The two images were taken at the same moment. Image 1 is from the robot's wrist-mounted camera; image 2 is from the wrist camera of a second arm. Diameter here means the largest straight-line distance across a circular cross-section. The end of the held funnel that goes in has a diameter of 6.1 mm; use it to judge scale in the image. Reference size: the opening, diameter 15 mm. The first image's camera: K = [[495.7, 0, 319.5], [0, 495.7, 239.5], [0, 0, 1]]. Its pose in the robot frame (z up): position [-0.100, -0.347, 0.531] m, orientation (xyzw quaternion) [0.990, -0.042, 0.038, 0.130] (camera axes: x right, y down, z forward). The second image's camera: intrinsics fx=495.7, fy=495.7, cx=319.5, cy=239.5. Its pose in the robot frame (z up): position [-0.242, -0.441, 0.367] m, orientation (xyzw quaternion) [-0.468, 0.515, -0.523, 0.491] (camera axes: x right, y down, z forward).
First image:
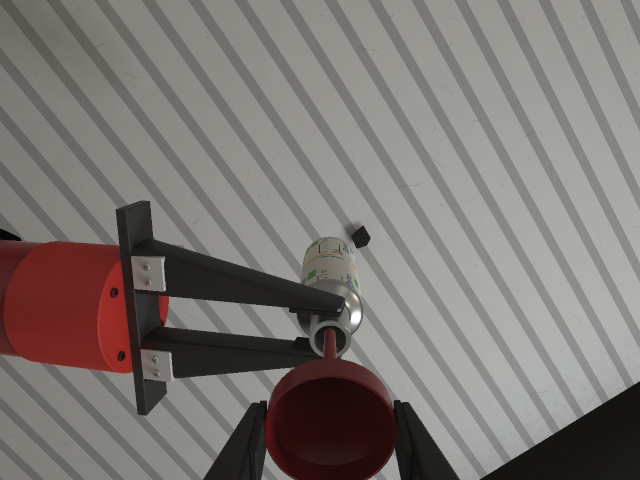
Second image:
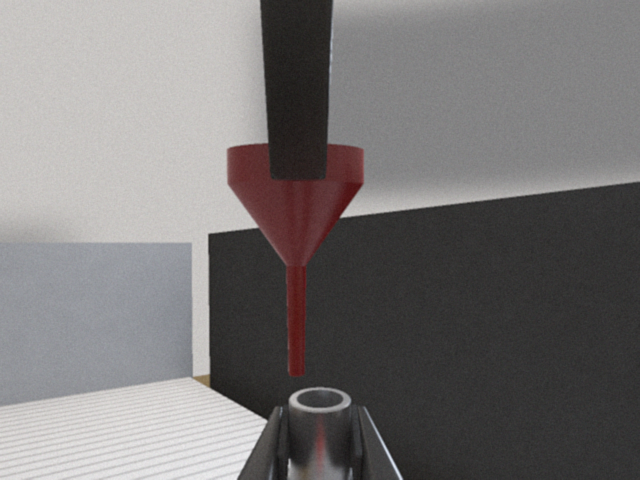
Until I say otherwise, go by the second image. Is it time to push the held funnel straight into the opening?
Not yet. Move the held funnel 7 mm right. Then guide it straight in.
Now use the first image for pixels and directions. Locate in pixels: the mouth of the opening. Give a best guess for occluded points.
(330, 340)
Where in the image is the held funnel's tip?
(329, 333)
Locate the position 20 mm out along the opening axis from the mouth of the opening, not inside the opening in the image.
(330, 361)
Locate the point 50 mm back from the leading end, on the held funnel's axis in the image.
(330, 398)
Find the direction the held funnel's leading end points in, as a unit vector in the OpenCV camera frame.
[0.02, -0.27, 0.96]
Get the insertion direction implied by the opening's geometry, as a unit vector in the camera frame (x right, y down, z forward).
[0.01, -0.27, 0.96]
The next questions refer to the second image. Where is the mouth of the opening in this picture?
(320, 398)
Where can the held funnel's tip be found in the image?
(296, 373)
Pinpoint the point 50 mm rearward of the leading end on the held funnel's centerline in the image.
(296, 214)
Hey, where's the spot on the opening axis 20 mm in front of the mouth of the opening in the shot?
(320, 336)
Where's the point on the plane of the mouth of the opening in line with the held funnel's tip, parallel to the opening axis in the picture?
(296, 398)
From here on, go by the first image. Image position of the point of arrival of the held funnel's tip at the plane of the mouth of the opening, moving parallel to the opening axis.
(329, 325)
